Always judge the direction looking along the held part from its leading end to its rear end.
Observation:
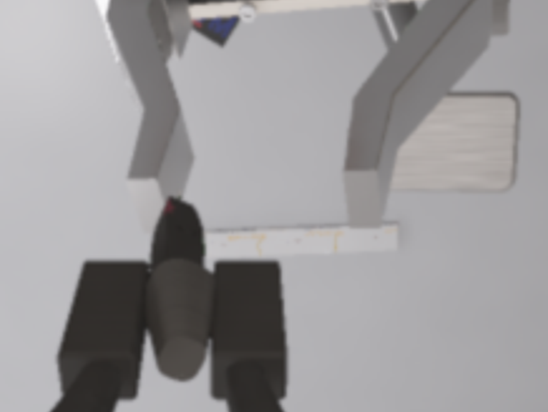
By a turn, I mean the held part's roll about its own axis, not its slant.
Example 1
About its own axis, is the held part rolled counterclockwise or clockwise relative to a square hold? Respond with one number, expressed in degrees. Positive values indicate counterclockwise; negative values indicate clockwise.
25.0
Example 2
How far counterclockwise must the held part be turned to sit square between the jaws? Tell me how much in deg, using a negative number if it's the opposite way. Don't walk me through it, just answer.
-25.0
